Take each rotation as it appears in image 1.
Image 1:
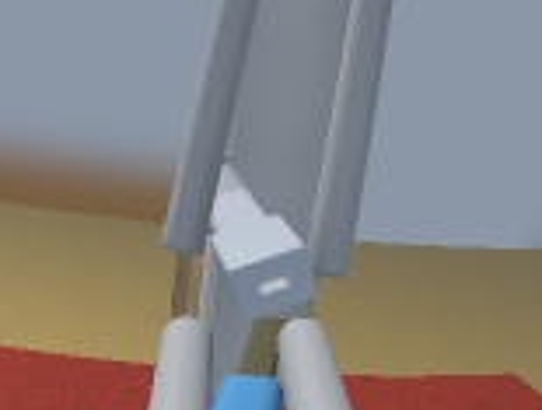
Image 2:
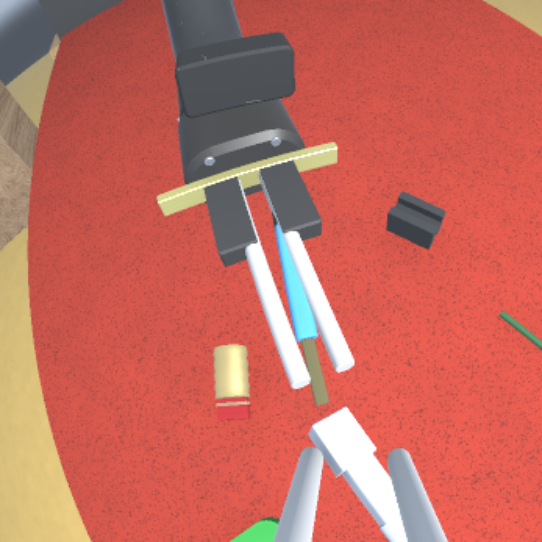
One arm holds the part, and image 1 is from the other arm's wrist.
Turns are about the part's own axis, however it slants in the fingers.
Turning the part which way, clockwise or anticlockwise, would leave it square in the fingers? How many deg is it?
clockwise, 15.9°
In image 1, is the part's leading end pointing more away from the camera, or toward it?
toward
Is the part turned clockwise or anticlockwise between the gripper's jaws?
anticlockwise
